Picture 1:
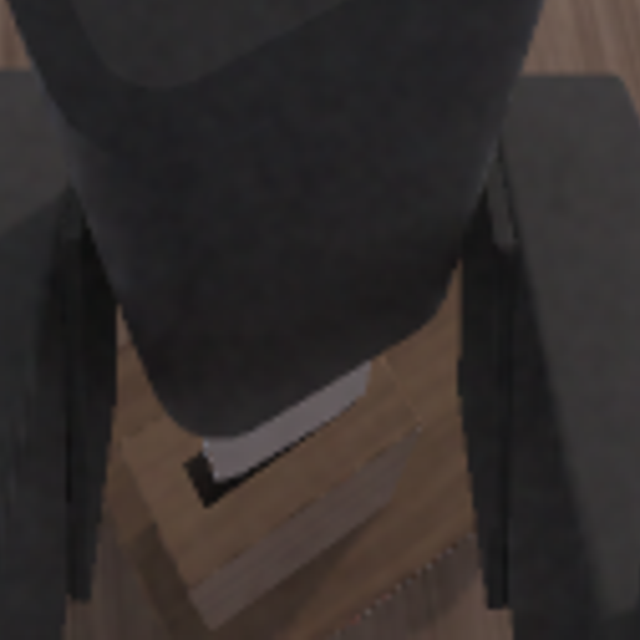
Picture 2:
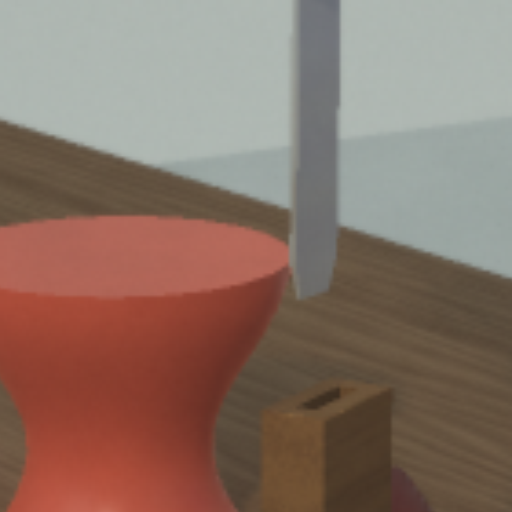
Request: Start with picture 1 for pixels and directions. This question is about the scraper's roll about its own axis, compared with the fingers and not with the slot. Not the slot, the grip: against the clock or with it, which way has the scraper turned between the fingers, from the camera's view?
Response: against
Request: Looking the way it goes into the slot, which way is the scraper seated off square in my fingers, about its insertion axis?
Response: Counterclockwise
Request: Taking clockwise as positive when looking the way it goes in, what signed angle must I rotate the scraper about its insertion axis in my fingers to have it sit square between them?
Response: 28°
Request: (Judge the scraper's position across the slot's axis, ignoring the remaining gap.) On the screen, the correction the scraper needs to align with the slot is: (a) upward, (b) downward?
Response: (a) upward
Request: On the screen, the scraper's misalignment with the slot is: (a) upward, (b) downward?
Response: (b) downward
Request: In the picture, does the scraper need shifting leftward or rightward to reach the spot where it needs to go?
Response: It needs shifting leftward.
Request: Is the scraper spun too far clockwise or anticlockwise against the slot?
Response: clockwise
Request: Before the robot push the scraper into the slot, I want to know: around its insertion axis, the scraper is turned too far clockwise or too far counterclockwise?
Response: Too far clockwise
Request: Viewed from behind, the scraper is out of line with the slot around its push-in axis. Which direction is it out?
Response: Clockwise
